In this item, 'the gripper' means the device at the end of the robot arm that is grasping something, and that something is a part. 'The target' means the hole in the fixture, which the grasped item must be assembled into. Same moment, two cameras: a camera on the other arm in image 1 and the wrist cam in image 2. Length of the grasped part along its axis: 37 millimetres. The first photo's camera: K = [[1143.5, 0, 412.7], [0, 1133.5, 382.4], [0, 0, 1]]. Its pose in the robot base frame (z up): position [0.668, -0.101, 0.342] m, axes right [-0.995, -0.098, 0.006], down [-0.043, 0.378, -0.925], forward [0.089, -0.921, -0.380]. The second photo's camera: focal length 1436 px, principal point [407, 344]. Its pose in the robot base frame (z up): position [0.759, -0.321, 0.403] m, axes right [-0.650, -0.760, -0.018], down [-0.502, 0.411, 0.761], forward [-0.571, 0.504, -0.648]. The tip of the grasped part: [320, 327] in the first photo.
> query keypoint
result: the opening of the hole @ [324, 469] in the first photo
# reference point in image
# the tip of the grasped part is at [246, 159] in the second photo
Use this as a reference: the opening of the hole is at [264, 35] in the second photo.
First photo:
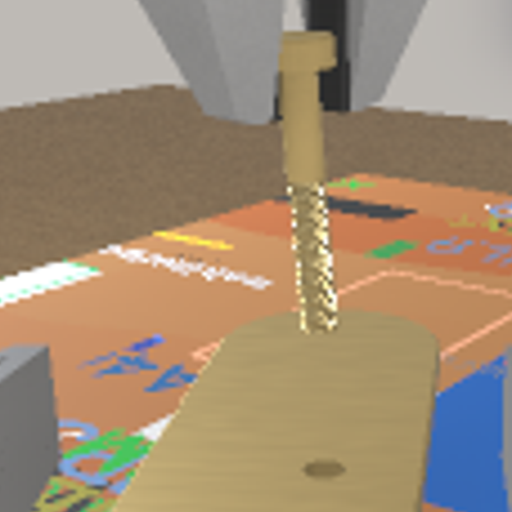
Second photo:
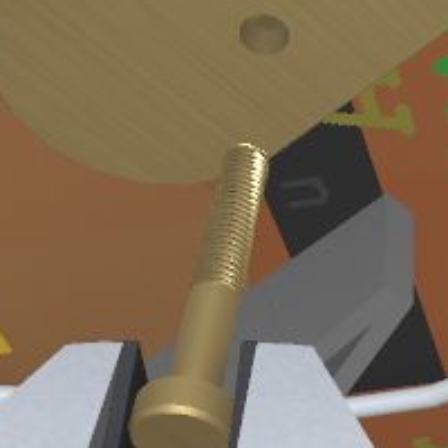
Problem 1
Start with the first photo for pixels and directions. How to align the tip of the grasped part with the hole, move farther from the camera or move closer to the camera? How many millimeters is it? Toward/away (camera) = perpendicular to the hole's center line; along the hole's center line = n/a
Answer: 0 mm
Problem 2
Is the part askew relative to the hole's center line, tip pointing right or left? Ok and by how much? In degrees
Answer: 3 degrees right
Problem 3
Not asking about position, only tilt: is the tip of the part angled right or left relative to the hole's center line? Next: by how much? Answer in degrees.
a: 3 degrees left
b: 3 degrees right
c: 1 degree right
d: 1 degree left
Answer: b
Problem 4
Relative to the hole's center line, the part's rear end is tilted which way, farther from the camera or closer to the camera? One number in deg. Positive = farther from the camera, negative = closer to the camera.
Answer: -1
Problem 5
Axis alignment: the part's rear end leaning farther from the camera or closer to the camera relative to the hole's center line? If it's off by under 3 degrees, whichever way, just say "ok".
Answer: ok
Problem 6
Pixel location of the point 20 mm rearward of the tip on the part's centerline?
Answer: [306, 178]
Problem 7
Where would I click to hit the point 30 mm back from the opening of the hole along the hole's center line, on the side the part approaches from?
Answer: [318, 261]
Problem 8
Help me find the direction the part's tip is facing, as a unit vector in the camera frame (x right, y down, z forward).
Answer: [0.05, 0.91, 0.41]
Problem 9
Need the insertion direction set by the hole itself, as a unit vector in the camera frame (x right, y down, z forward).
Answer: [-0.01, 0.92, 0.38]
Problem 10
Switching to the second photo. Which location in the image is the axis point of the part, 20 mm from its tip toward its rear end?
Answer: [214, 299]
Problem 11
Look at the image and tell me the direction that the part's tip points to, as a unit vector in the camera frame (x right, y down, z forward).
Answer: [0.08, -0.75, 0.66]
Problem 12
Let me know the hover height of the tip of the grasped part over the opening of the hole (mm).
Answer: 21
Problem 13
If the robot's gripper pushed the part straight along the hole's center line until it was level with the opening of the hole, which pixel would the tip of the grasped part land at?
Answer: [263, 34]
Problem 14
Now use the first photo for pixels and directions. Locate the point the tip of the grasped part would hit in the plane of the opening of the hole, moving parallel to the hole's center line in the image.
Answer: [323, 469]
